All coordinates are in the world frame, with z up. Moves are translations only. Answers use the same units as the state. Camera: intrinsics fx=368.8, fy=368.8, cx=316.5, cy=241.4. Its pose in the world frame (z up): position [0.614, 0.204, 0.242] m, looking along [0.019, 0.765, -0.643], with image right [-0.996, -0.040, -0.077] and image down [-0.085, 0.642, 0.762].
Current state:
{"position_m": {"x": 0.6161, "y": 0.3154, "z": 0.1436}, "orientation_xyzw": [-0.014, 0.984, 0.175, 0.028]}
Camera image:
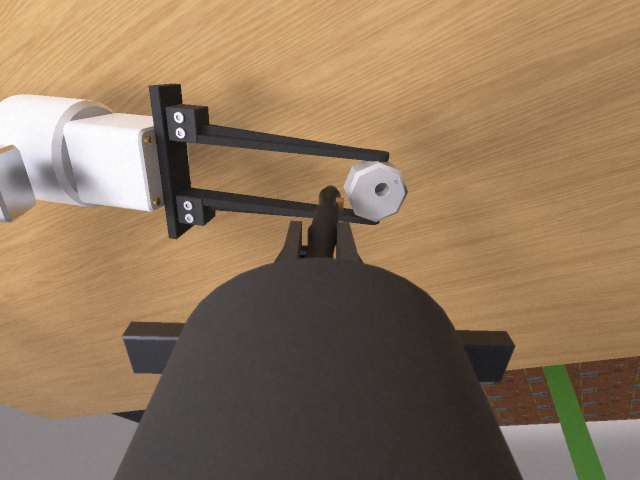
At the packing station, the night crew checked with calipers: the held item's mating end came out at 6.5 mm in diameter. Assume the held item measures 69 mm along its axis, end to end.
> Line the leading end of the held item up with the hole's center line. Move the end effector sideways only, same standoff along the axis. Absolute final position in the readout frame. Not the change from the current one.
{"x": 0.5898, "y": 0.3157, "z": 0.1408}
